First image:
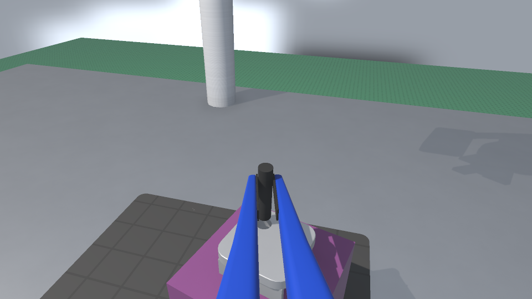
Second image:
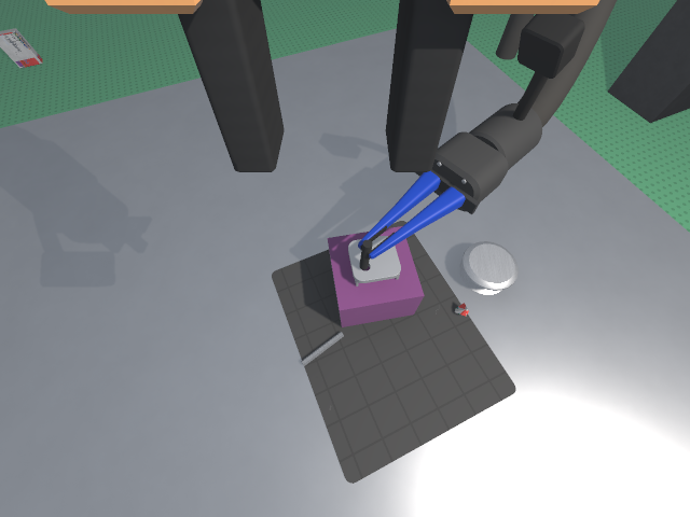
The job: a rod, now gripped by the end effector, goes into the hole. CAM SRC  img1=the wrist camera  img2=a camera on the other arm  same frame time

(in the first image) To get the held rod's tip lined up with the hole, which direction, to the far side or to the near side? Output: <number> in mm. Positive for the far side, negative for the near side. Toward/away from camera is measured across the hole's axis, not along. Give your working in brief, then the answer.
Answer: The first image: bottom at x=264, y=215, hole at x=263, y=223
The second image: bottom at x=363, y=266, hole at x=365, y=266
Let g be the gap along the axis, d the offset away from the first image's camera, and s the offset to the right in the first image
s ≈ 0.1 mm
In the first image it looks 5.5 mm out along the axis: 0.73 g + 0.68 d = 5.5
In the second image it looks 0.4 mm out along the axis: 0.44 g - 0.62 d + 0.65 s = 0.4
Solving: g = 4.8 mm, d = 2.9 mm
Answer: -2.9
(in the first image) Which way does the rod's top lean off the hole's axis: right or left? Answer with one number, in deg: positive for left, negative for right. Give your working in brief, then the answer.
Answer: Bottom at x=264, y=215
30 mm back along its center line: x=265, y=184
If it were straight, that would be at x=264, y=181
The difference has a component of 0.4 px right
At about 1.5 px/mm, that's 0.4 / 1.5 = 0.3 mm
Its top leans asin(0.3 / 30) = 1° that way, so its bottom points left
Answer: -1
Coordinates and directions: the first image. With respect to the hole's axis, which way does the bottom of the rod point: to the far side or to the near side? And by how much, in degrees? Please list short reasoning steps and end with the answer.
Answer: If it were straight, the rod would be seen about 48° from end-on
It's seen about 43° from end-on
Its top leans 48 - 43 = 5° to the near side, so its bottom points to the far side
Answer: 5° to the far side
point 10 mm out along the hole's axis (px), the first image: x=264, y=213
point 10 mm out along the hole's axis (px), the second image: x=365, y=262
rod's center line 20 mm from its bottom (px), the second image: x=365, y=256
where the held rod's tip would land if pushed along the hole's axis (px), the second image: x=363, y=268
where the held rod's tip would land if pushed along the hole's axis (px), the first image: x=264, y=220
